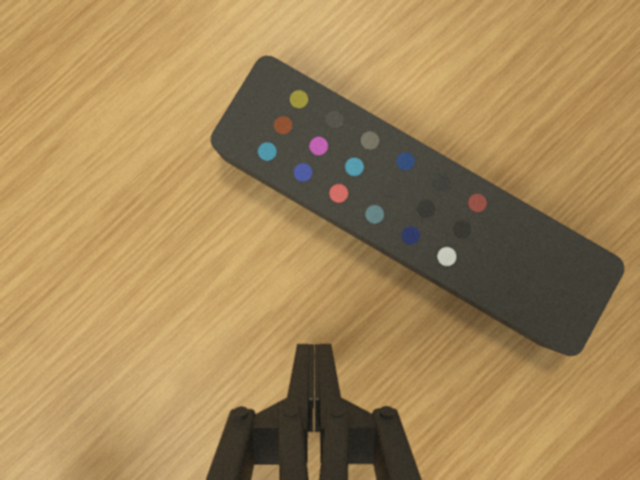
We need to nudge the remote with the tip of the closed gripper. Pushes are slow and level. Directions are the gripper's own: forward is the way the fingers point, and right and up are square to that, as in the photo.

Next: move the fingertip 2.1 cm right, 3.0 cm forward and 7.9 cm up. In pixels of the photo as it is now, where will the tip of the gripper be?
[364, 151]

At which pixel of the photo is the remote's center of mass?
[411, 206]

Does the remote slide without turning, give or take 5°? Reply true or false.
false
